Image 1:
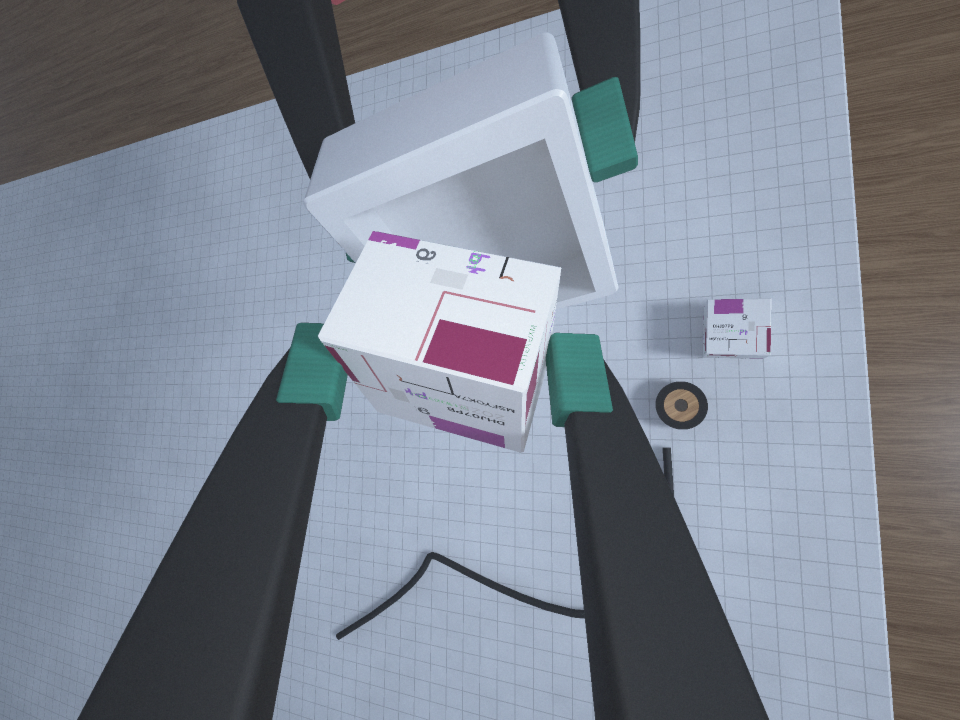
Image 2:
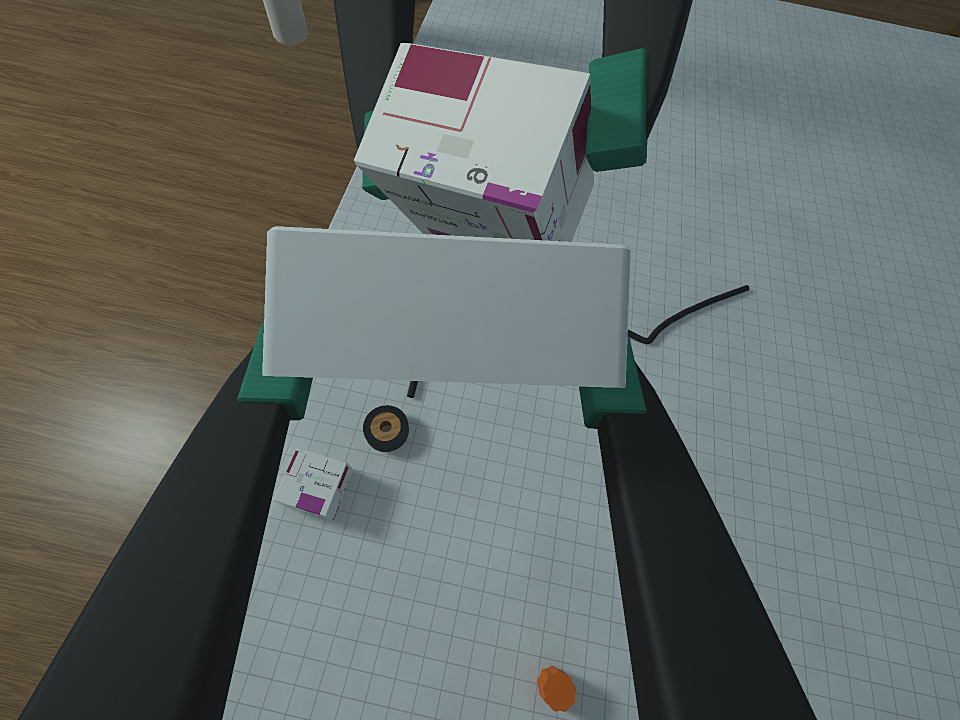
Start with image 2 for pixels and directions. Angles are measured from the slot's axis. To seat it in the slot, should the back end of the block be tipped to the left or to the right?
left
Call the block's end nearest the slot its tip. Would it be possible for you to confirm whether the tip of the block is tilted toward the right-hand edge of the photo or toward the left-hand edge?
It is tilted toward the left-hand edge.
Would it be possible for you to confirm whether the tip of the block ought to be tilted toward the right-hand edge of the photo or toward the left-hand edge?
It ought to be tilted toward the right-hand edge.
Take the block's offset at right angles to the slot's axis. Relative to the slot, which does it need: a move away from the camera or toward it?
toward
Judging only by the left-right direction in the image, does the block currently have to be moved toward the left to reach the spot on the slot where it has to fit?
Yes
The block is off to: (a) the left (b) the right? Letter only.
b
